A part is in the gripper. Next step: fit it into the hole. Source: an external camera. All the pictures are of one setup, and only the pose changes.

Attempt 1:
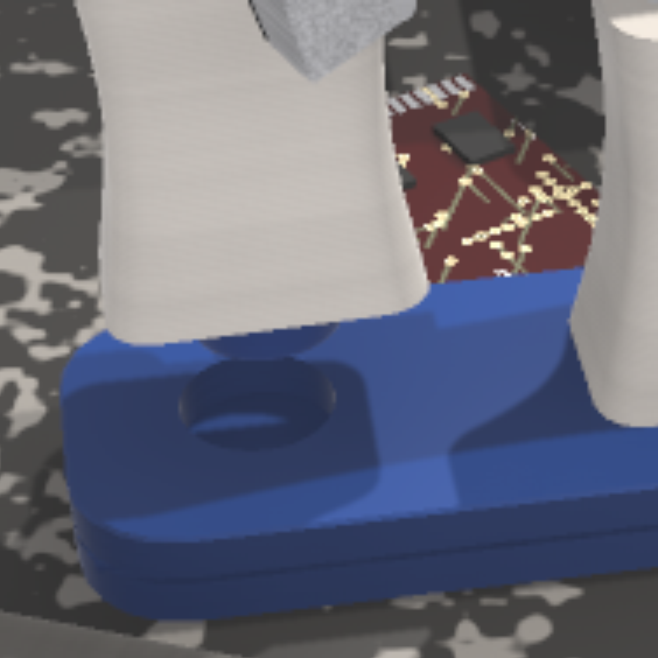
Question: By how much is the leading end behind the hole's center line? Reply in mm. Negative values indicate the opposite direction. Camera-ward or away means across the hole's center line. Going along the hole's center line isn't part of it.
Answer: 1
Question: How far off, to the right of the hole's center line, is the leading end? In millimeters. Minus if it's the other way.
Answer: 2
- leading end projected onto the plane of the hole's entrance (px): (272, 395)
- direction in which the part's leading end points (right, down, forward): [0.07, 0.71, 0.70]

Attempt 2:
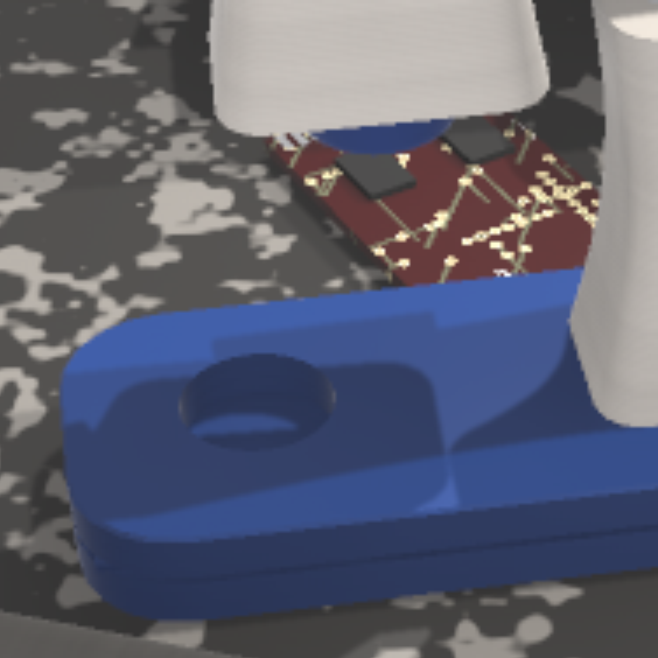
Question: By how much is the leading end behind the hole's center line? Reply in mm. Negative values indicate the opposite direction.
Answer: 9
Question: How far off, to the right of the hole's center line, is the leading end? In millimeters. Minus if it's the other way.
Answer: 14
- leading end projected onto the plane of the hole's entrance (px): (388, 339)
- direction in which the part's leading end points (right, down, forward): [0.05, 0.65, 0.76]

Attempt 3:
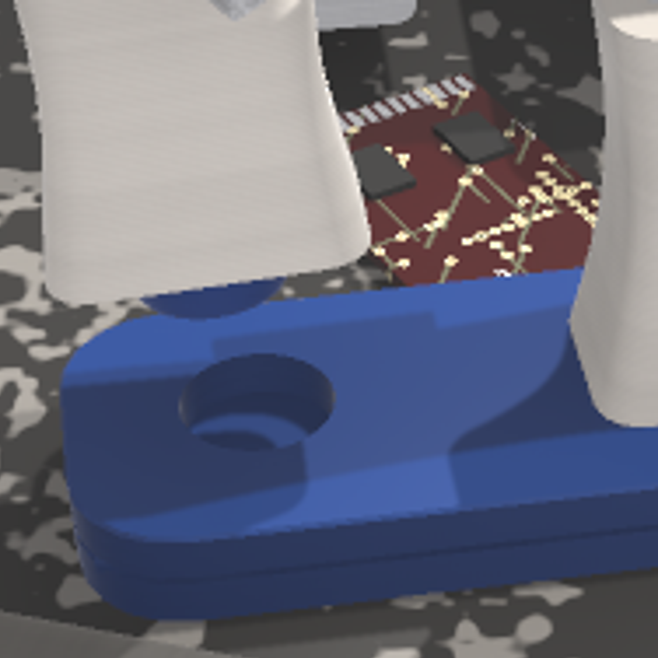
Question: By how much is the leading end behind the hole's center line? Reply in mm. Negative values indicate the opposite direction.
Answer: 2
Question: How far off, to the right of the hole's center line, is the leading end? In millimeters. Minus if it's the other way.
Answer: -3
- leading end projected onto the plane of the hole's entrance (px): (223, 391)
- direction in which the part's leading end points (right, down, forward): [0.10, 0.72, 0.69]

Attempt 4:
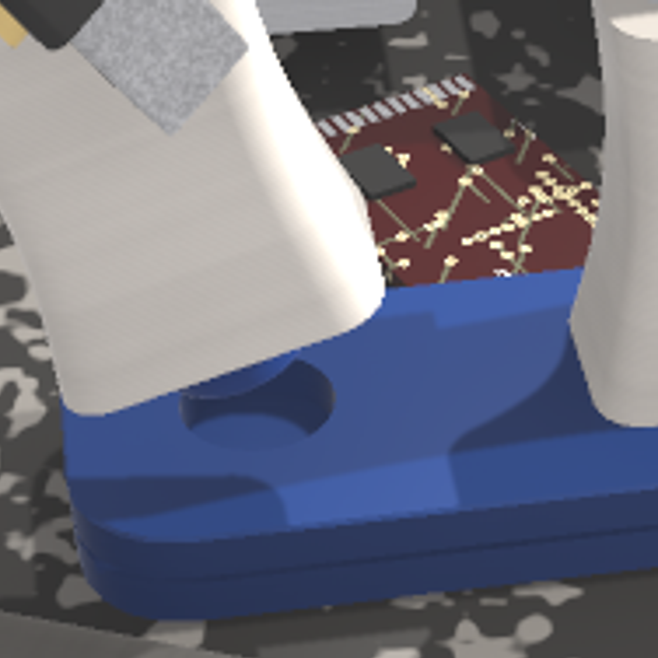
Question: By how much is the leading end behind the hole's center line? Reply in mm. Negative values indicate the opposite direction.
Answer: -11
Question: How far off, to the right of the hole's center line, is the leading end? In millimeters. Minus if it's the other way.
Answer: -2
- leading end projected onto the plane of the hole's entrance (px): (247, 471)
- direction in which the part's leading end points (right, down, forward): [0.30, 0.59, 0.75]

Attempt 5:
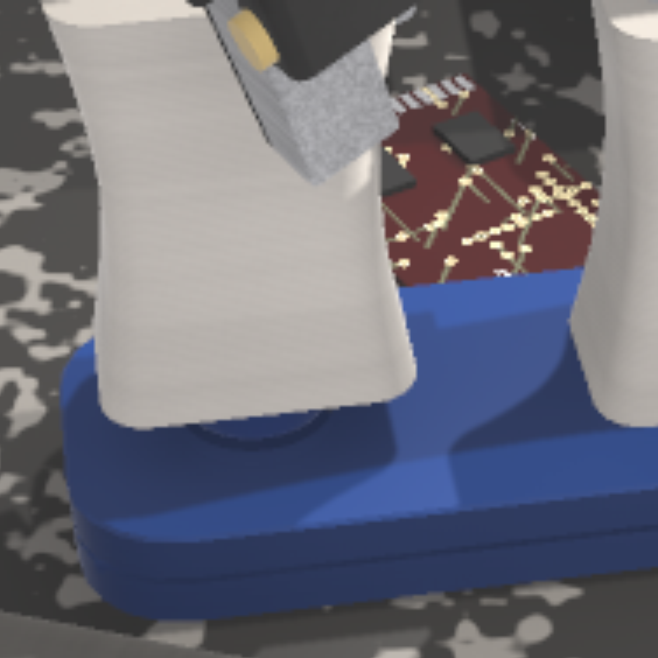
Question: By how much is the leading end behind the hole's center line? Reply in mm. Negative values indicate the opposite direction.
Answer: 0
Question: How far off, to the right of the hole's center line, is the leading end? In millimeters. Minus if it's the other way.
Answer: 0
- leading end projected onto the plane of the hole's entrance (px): (257, 401)
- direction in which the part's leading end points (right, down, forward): [0.04, 0.67, 0.74]

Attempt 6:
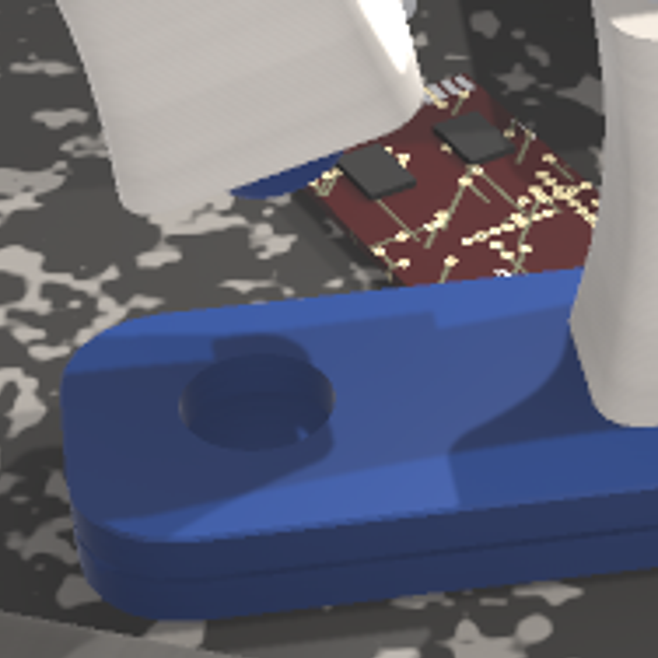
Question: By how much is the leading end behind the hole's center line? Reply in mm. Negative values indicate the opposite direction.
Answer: 14
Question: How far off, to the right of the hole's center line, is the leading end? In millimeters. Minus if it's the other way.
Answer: 5
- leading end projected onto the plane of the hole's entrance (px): (292, 317)
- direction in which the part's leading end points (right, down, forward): [0.30, 0.53, 0.79]
